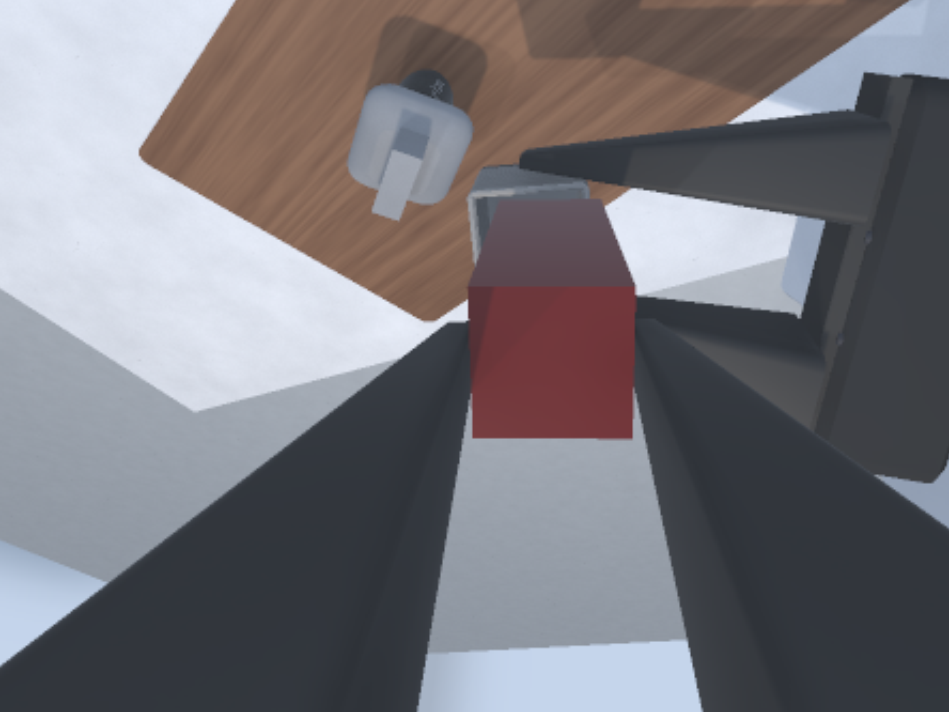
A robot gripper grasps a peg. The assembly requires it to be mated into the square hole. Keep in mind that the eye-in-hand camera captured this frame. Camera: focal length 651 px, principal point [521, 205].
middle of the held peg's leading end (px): [550, 248]
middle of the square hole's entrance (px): [532, 245]
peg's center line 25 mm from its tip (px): [550, 275]
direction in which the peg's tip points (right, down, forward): [0.04, -0.21, 0.98]
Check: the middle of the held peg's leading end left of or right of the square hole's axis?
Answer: right
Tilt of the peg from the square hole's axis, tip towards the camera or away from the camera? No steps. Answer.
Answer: away
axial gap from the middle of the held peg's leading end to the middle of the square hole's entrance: 14.1 mm
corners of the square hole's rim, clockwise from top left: [474, 198], [581, 190], [588, 291], [485, 297]
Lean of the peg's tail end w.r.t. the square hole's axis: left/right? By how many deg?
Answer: left, 0.3°
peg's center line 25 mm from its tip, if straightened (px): [551, 279]
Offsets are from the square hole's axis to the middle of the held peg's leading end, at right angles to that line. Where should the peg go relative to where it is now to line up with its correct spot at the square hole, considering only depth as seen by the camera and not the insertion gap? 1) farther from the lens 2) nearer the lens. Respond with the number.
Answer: 1
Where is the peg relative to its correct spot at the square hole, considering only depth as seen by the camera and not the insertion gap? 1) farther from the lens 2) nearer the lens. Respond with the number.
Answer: 2
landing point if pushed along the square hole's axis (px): [550, 234]
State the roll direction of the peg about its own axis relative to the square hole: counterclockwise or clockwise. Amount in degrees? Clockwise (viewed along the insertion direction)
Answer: clockwise, 3.7°
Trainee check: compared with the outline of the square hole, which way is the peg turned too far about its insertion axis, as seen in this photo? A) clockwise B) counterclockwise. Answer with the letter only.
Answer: A
